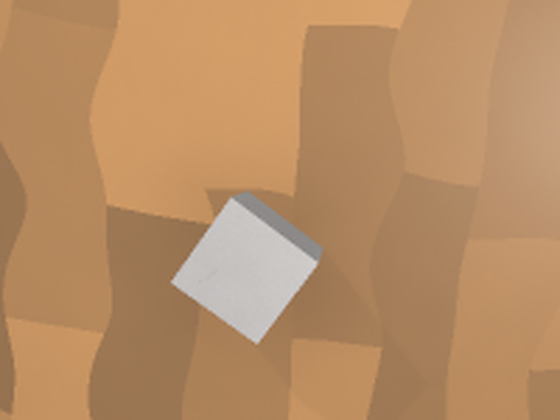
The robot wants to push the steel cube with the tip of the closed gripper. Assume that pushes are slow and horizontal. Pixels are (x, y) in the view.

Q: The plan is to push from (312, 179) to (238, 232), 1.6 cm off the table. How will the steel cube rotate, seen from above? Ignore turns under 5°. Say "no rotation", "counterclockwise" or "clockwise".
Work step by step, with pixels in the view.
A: In the view, it goes mostly left.
The center of mass is at (252, 264).
The push's line passes above the center of mass.
Pushing left, above the center of mass, turns it counterclockwise.
Answer: counterclockwise
